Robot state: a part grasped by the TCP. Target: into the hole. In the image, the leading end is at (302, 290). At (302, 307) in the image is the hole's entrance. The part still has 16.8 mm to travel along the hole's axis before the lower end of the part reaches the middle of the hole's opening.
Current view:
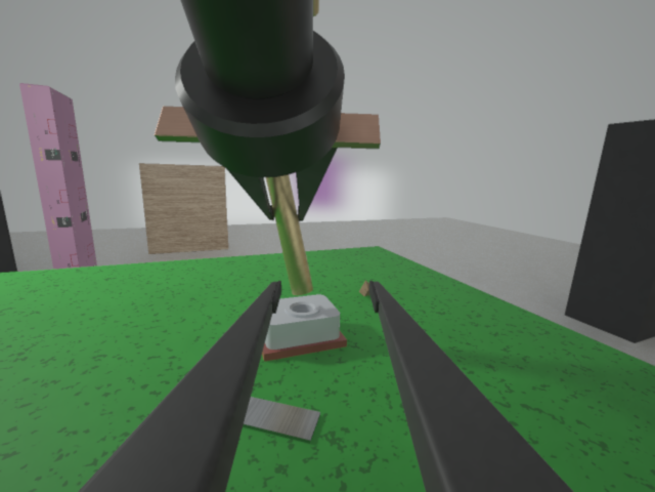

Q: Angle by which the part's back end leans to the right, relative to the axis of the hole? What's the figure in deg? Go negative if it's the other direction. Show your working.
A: Leading end at (302, 290)
50 mm back along its center line: (291, 241)
If it were straight, that would be at (303, 240)
The difference has a component of 11.6 px to the left
At about 1.07 px/mm, that's 11.6 / 1.07 = 10.8 mm
Its back end leans asin(10.8 / 50) = 12° that way, so its leading end points to the right
So: -12

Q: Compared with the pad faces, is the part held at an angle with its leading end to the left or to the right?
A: right
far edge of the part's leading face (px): (302, 286)
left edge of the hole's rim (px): (291, 307)
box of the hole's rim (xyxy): [291, 302, 313, 311]
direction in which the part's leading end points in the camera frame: [0.19, 0.95, 0.24]
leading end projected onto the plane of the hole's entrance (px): (302, 306)
